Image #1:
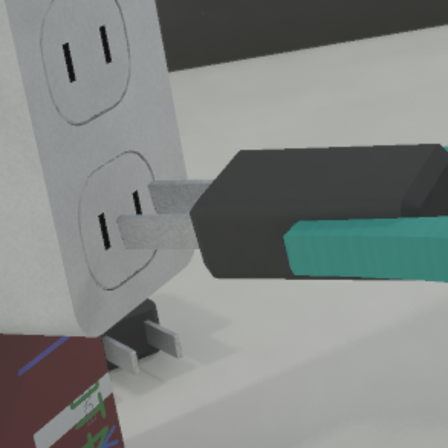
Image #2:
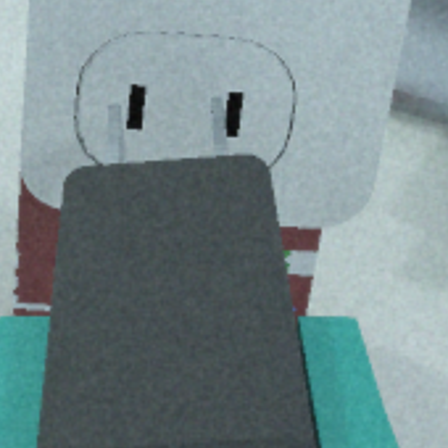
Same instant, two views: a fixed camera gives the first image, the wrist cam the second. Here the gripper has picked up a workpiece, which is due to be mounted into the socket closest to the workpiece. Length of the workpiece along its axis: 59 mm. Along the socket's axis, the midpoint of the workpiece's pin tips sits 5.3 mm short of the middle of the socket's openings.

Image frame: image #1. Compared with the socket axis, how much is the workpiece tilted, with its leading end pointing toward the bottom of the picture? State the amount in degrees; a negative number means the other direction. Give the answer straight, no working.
0

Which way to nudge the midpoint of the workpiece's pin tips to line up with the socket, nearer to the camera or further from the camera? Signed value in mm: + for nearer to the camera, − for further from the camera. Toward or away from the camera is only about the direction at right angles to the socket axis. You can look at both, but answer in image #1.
-3.1

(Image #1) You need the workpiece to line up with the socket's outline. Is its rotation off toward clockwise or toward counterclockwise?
It's off toward counterclockwise.

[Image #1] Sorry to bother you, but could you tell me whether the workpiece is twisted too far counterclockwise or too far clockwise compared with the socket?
Counterclockwise

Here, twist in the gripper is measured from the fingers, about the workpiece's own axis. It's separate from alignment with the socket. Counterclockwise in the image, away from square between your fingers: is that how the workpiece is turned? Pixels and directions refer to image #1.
Yes

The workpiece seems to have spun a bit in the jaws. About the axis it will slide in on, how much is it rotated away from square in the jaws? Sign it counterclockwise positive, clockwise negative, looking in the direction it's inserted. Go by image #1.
5°

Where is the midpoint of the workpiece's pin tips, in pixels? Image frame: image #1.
(137,214)

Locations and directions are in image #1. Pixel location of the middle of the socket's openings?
(121,219)

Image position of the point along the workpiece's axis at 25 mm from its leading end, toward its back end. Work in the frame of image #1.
(258,213)

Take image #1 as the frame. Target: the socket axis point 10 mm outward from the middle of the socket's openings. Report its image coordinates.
(167,219)

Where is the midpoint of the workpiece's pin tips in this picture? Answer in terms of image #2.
(167,120)

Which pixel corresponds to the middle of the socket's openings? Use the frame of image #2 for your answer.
(184,111)

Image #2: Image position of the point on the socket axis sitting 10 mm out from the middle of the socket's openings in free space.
(187,156)

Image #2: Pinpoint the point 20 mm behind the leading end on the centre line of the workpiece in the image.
(170,223)

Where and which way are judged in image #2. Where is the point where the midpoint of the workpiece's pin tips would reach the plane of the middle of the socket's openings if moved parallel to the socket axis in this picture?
(166,96)

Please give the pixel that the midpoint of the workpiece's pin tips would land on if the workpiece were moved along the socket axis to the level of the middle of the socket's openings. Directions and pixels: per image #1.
(112,214)
